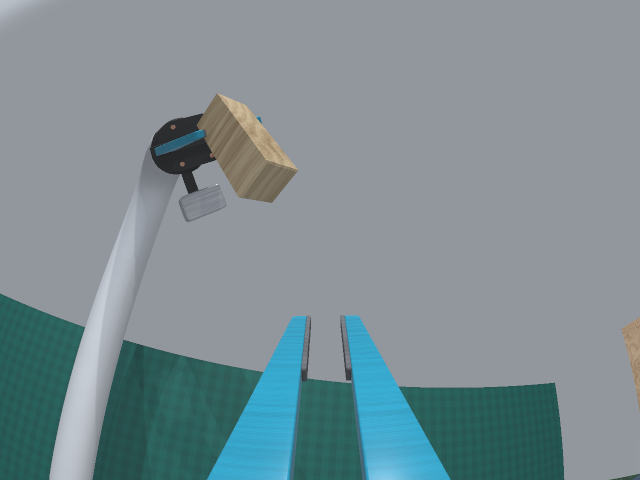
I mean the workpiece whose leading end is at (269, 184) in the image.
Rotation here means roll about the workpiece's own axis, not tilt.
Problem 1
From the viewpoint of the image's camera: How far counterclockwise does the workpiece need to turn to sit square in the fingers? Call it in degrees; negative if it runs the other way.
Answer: 32
